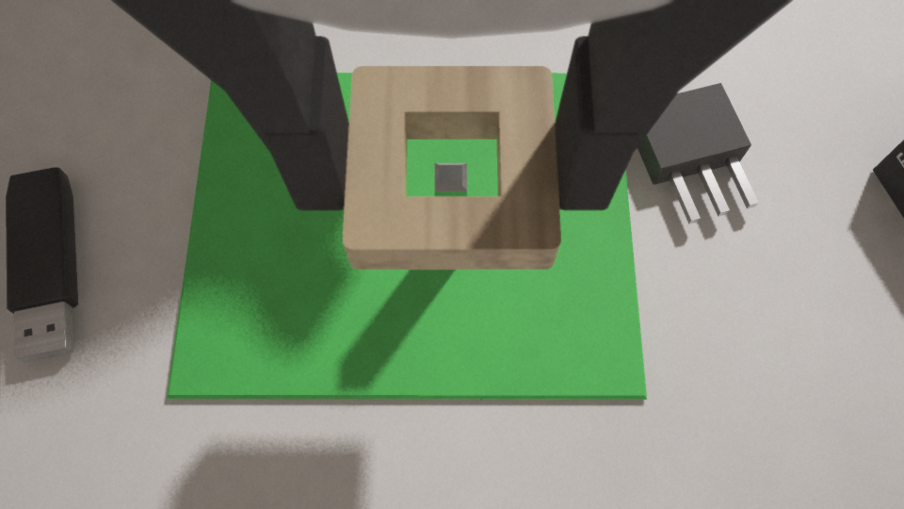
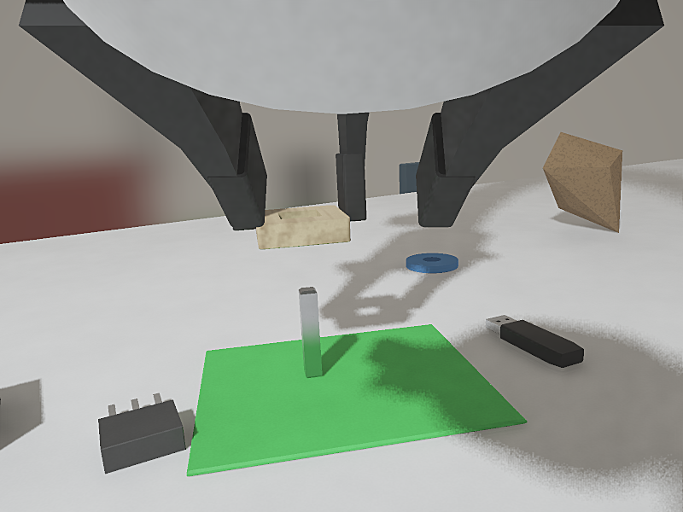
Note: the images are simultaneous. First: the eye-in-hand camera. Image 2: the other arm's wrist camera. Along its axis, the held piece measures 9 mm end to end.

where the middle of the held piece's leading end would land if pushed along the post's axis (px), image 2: (303, 281)
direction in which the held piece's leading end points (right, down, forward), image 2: [0.05, 0.97, 0.25]
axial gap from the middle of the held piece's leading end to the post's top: 19 mm
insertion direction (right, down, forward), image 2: [0.05, 0.97, 0.25]
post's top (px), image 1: (450, 174)
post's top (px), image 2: (307, 288)
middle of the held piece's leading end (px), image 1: (451, 178)
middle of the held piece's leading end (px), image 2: (300, 236)
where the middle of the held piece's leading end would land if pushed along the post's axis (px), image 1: (451, 223)
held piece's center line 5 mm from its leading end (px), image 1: (451, 165)
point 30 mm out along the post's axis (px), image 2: (302, 215)
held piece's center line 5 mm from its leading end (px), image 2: (299, 224)
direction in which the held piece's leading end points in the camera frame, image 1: [0.00, 0.38, 0.92]

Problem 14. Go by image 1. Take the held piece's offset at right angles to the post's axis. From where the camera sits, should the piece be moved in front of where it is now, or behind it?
behind

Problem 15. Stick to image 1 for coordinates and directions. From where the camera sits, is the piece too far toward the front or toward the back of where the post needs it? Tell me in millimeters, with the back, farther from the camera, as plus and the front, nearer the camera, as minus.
-11 mm
